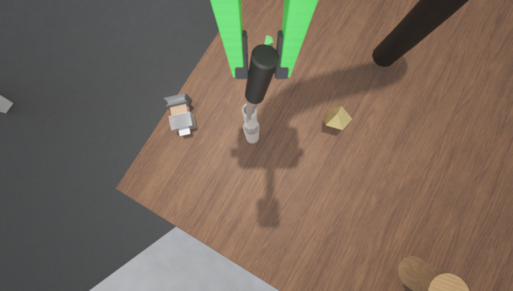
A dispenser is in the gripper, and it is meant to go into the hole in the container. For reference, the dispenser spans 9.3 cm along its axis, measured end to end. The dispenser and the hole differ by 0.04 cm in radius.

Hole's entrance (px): (249, 109)
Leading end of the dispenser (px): (247, 121)
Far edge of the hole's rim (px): (248, 104)
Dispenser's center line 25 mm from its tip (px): (250, 111)
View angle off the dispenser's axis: 19.4 deg
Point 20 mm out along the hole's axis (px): (248, 102)
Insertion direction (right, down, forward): [0.00, 0.12, 0.99]

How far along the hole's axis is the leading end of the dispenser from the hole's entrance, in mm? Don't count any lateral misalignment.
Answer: Can't tell exactly at this size: roughly 0 to 19 mm. A closer look would settle it.
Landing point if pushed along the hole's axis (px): (247, 122)
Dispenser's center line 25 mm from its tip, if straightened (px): (245, 113)

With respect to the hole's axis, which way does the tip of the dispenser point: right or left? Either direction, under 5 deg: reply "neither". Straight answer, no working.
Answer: Left

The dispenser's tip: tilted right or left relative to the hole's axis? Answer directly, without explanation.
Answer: Left

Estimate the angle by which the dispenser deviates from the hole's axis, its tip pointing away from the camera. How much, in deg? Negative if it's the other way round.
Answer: -3.6

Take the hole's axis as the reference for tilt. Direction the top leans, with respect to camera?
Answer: Away from the camera.

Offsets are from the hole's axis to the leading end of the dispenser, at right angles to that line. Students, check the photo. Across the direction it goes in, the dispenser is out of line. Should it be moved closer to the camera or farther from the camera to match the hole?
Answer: Farther

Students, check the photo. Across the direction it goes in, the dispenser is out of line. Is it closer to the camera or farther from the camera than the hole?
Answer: Closer

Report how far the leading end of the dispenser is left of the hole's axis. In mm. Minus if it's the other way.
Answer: 3.6

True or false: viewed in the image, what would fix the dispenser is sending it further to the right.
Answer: True
